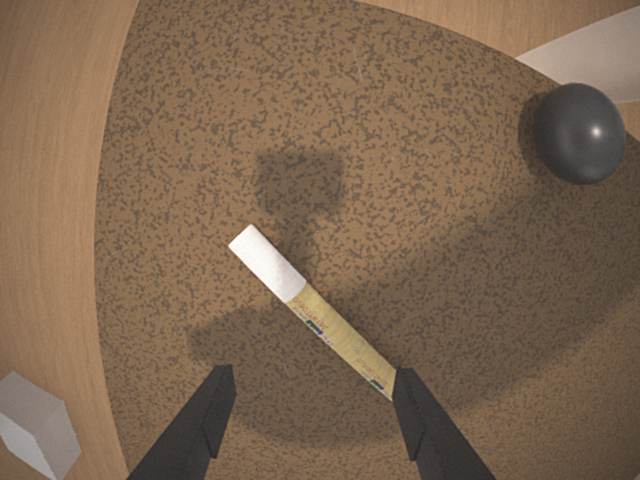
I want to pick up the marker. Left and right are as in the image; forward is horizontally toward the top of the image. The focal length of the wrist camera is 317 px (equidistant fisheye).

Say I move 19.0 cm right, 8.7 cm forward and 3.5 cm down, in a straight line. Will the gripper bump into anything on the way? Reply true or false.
true

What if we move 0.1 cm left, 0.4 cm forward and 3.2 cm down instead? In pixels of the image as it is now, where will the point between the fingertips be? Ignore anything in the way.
(311, 331)

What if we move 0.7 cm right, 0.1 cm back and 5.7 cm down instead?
(329, 314)

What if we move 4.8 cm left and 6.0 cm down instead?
(224, 308)

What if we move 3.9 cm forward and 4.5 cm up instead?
(310, 373)
